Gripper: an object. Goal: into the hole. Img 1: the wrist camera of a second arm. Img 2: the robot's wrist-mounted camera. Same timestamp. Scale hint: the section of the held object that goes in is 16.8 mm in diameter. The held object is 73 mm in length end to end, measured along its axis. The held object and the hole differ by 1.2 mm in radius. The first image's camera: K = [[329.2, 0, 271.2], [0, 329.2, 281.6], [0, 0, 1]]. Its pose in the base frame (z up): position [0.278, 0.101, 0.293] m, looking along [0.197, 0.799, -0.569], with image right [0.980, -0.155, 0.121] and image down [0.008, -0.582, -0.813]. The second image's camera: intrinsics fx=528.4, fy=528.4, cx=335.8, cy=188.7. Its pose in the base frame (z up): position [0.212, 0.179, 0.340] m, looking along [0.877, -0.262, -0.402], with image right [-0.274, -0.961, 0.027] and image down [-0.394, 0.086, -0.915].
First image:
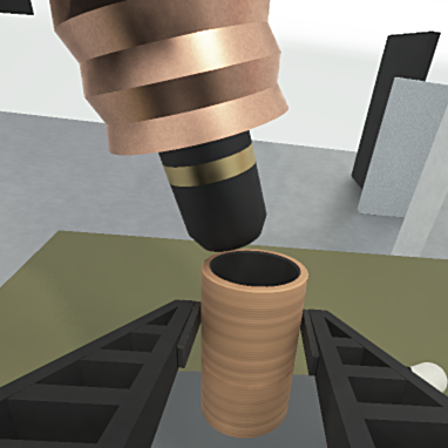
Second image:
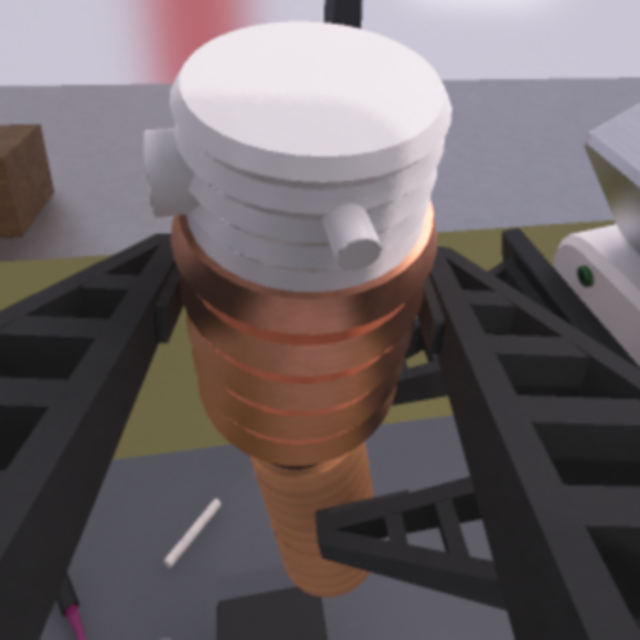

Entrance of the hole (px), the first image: x=255, y=266
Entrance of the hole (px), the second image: x=303, y=423

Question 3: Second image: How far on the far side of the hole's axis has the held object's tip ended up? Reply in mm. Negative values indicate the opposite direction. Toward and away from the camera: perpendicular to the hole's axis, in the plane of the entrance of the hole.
-5.5

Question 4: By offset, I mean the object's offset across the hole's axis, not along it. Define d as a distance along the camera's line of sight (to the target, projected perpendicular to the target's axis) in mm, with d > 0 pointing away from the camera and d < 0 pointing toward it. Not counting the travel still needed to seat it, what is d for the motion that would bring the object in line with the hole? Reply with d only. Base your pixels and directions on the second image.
5.5
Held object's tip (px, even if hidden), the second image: x=295, y=425
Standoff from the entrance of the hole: 6.5 mm
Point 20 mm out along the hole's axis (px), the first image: x=262, y=172
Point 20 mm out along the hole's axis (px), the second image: x=285, y=348
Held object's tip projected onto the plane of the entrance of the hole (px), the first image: x=230, y=263
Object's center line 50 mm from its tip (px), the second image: x=305, y=240
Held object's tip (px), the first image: x=231, y=235
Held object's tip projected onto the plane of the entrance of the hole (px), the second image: x=301, y=448

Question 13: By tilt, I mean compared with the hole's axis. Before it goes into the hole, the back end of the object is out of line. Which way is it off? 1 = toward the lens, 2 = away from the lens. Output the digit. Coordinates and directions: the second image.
1

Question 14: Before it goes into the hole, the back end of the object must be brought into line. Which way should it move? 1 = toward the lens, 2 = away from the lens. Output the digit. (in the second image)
2

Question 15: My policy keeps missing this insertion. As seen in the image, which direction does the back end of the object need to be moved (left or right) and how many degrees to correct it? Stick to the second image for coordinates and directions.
Left, 8 degrees
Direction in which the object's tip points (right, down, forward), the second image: [-0.07, 0.75, 0.65]
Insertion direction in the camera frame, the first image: [-0.09, 0.90, 0.42]
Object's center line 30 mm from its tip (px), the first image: x=184, y=71

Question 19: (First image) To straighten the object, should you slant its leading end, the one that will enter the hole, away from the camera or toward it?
toward

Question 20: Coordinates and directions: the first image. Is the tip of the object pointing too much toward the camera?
No
